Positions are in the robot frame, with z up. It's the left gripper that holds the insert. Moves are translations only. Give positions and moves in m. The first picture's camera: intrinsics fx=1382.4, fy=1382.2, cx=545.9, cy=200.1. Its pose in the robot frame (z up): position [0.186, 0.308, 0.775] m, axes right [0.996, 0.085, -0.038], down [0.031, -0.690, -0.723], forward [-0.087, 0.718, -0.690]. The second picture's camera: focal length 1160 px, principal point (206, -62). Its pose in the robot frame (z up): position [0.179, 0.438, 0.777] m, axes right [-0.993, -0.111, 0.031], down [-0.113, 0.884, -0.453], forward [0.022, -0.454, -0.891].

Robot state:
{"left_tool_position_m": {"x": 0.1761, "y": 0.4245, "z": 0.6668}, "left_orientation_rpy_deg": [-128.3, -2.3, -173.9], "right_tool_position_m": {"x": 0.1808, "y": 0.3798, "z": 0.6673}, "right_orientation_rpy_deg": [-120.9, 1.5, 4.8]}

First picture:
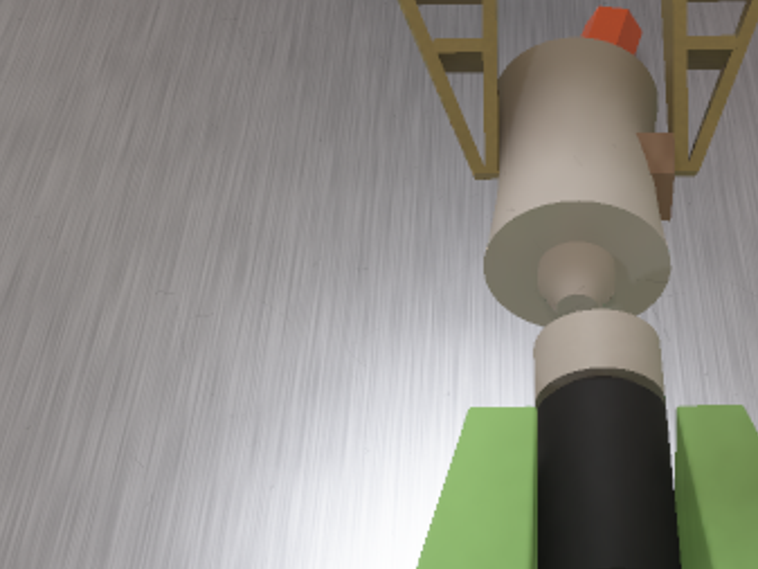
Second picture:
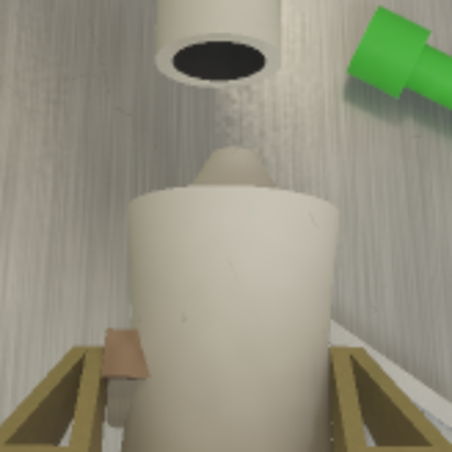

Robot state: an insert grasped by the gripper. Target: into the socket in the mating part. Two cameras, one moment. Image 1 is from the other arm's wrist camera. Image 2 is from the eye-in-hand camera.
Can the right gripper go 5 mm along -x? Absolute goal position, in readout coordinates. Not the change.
{"x": 0.1758, "y": 0.3798, "z": 0.6673}
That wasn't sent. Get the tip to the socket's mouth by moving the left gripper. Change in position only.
{"x": 0.0026, "y": -0.0081, "z": 0.0033}
